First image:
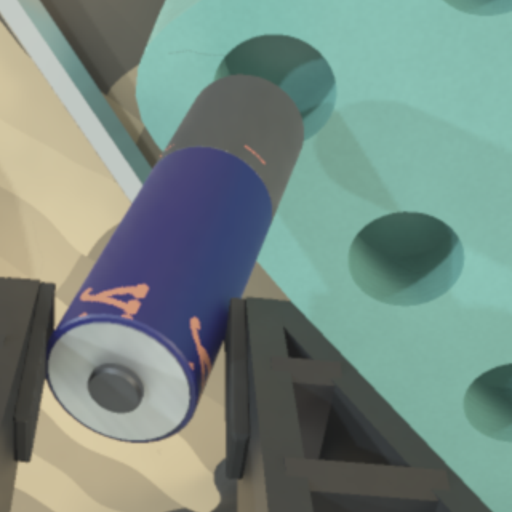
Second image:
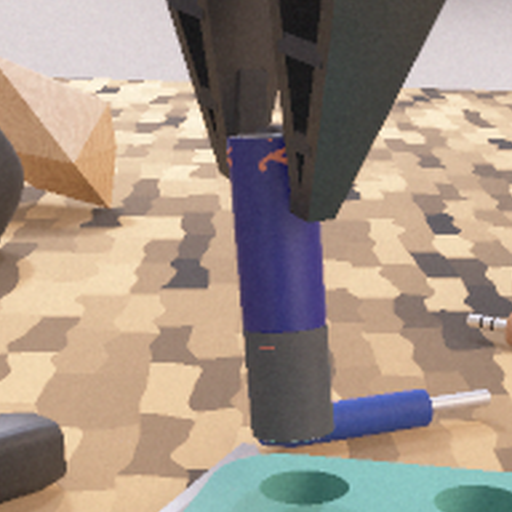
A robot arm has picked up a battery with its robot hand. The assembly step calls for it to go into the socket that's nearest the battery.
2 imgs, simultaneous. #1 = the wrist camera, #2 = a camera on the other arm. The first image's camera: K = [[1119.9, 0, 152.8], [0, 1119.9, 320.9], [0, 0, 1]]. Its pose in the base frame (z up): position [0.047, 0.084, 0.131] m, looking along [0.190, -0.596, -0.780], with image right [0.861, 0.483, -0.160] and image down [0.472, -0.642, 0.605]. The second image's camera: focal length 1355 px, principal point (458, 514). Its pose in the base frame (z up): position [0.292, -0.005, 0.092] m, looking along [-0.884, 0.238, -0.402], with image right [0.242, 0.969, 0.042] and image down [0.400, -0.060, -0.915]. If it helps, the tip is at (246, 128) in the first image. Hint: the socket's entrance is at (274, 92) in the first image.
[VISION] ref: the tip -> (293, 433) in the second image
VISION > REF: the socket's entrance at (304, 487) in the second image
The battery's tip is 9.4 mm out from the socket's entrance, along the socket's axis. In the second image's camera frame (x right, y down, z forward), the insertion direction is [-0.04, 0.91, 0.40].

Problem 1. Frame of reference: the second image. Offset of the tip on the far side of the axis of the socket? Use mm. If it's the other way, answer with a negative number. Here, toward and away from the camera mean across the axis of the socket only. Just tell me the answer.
1.9
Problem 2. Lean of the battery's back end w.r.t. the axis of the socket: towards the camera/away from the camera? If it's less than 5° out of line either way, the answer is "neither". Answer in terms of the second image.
away
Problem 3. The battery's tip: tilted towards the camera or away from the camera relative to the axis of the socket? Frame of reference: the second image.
towards
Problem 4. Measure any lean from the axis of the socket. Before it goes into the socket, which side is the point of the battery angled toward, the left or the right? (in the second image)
It's angled toward the right.
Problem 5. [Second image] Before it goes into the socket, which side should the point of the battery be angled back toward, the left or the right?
It should be angled back toward the left.
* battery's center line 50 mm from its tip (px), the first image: (117, 383)
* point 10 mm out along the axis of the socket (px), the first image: (267, 129)
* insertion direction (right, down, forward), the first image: [0.16, -0.60, 0.78]
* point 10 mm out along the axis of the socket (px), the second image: (304, 433)
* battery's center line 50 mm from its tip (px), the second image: (270, 134)
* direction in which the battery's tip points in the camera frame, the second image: [0.04, 0.95, 0.30]
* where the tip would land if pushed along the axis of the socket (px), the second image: (293, 483)
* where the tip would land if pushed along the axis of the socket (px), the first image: (253, 94)
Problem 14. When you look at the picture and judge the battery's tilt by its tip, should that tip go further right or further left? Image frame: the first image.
The tip should go further left.
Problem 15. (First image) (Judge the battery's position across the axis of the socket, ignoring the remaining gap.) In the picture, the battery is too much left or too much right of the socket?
Too much left
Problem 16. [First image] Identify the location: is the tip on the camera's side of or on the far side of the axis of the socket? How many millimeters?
far side, 0.7 mm
